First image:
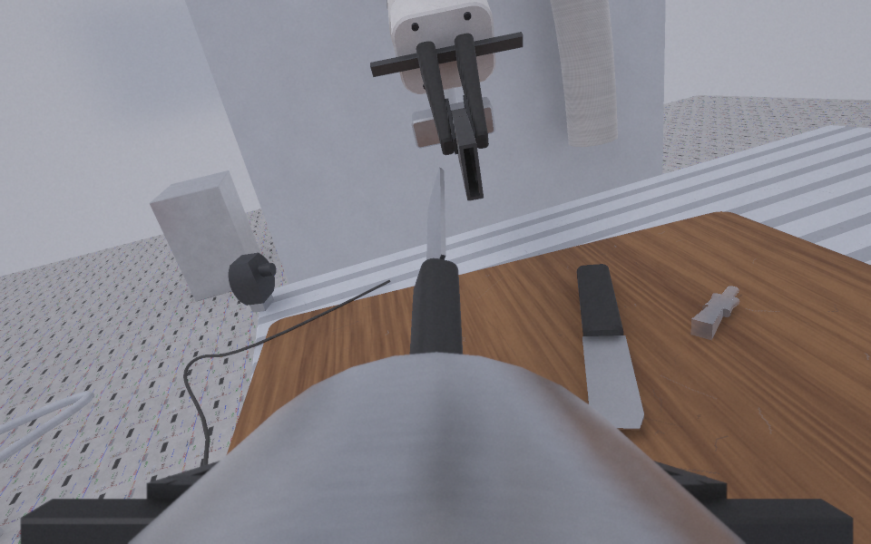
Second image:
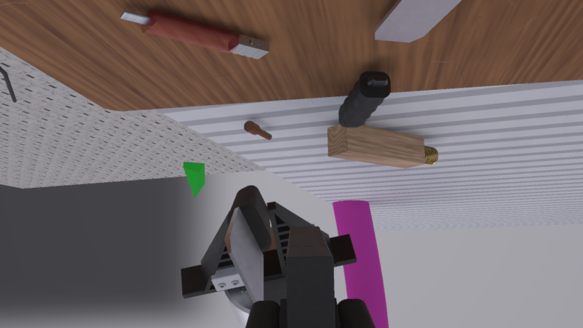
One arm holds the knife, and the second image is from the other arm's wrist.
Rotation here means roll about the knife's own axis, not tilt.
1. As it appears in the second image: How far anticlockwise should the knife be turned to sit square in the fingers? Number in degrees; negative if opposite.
-15
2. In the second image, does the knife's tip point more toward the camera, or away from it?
Toward
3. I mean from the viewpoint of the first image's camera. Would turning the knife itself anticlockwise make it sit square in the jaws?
Yes
